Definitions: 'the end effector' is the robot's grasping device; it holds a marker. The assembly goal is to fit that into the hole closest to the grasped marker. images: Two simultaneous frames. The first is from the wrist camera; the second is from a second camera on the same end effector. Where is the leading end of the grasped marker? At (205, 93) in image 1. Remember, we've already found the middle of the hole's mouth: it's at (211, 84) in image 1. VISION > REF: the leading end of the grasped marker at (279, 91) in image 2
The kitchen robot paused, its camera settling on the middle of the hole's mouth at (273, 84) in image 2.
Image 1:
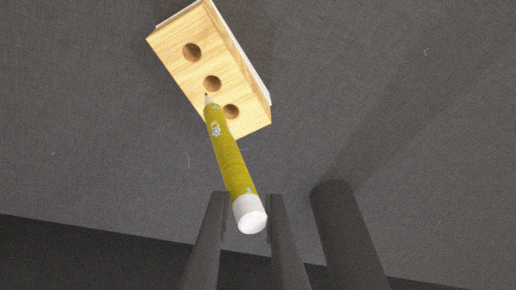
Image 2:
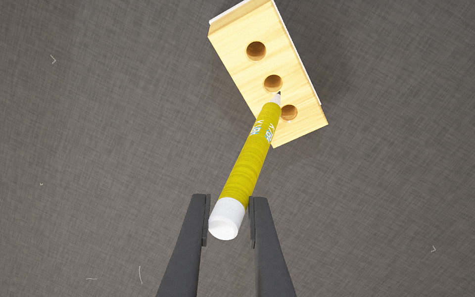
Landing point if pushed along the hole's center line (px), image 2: (277, 83)
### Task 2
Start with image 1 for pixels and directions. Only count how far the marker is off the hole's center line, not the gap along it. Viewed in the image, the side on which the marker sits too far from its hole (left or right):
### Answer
Left
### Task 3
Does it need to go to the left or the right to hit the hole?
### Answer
right
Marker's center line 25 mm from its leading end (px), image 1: (211, 110)
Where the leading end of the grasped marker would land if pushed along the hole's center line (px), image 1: (208, 85)
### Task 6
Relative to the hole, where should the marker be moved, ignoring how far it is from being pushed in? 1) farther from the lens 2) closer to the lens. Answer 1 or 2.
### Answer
2
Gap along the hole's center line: 13.0 mm
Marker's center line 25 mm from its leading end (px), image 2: (272, 109)
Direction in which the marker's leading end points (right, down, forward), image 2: [0.27, -0.53, 0.81]
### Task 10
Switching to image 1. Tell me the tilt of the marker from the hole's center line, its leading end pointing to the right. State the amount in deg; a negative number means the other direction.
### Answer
-15
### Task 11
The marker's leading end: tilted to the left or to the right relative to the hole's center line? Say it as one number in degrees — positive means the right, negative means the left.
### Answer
-15
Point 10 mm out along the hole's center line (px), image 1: (210, 90)
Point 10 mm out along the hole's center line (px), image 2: (274, 90)
